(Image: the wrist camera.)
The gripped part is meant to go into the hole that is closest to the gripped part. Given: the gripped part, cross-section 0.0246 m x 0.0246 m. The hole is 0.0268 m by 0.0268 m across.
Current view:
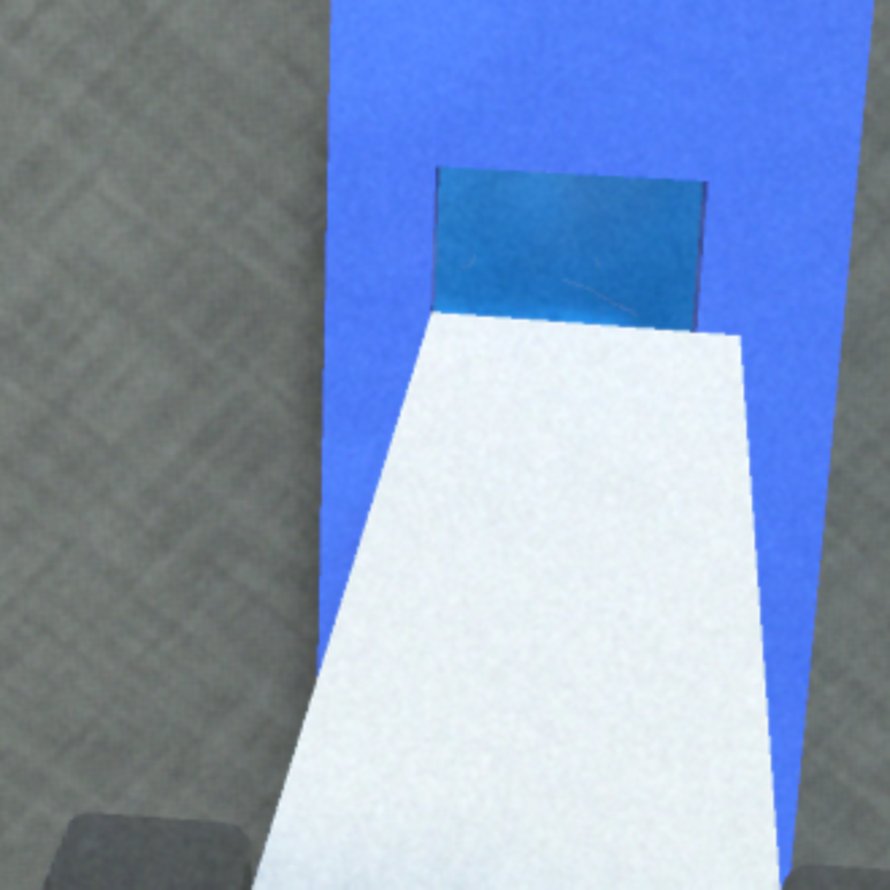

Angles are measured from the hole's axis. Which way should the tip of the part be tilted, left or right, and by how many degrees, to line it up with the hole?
Left, 3 degrees
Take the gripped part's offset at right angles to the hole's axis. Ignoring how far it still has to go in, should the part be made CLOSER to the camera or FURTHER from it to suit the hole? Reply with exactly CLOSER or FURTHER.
FURTHER
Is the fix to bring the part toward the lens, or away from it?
Away from the lens, 1.0 mm.
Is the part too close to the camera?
Yes.
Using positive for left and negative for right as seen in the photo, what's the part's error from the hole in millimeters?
-1.4 mm
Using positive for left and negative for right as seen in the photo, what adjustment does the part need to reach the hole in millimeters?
+1.4 mm
